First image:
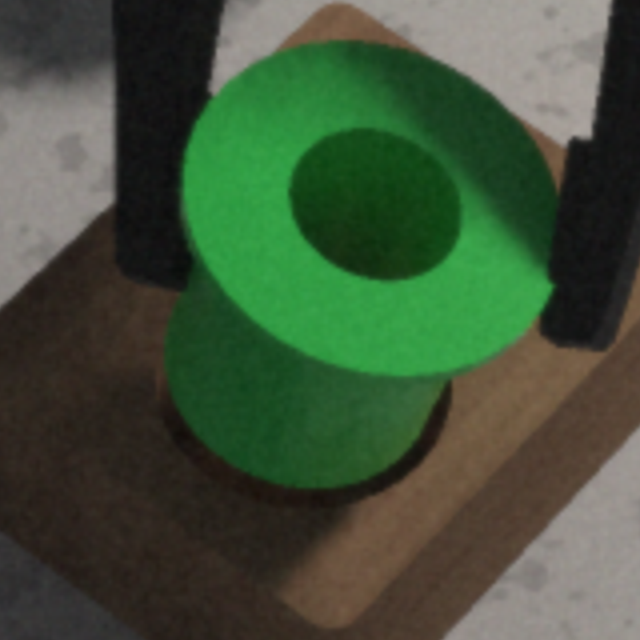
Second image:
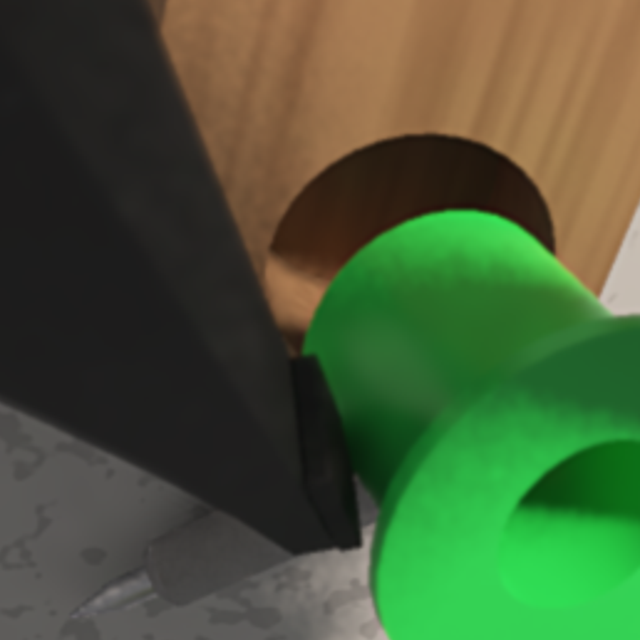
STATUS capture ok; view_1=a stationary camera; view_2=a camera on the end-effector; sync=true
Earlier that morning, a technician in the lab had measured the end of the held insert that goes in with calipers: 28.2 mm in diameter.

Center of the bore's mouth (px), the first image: (304,381)
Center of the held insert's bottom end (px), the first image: (298,366)
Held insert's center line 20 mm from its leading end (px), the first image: (346,266)
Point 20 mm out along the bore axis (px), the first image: (314,273)
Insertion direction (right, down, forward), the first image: [-0.11, 0.61, 0.79]
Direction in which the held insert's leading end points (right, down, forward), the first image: [-0.29, 0.55, 0.78]
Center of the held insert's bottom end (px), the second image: (435,339)
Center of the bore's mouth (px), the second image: (414,270)
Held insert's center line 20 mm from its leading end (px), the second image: (525,448)
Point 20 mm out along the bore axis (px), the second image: (460,378)
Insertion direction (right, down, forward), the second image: [-0.26, -0.57, 0.78]
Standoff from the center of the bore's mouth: 8.1 mm
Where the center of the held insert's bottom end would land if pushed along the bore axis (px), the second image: (417,297)
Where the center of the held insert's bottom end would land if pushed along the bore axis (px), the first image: (294,408)
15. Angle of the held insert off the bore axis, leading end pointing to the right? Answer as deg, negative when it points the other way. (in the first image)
-10.8
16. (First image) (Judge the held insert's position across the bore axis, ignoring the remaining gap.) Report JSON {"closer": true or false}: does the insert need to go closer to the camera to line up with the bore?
{"closer": false}
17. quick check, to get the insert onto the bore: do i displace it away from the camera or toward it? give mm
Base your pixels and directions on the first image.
away from the camera, 3.4 mm
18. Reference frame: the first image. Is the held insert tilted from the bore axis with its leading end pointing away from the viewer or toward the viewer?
Away
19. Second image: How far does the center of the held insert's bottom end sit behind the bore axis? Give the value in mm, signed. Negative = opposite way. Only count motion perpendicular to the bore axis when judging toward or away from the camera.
+3.4
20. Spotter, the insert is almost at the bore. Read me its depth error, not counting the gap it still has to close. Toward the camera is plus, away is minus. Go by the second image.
-3.4 mm
